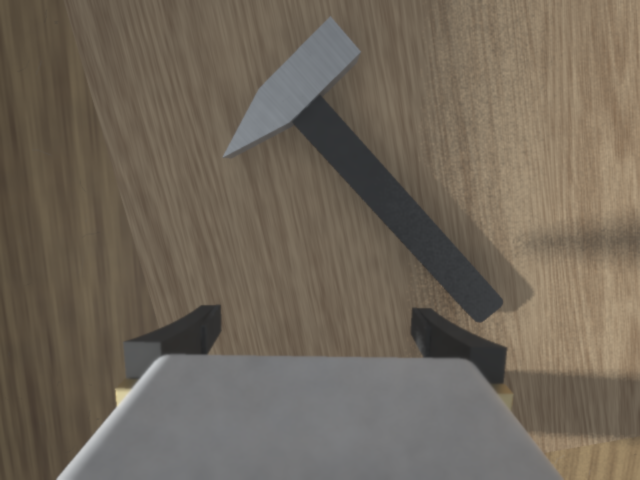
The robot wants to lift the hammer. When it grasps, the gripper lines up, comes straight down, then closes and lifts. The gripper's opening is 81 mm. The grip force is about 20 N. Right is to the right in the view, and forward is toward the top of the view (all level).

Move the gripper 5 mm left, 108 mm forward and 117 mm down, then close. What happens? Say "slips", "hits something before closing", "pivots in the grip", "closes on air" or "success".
success
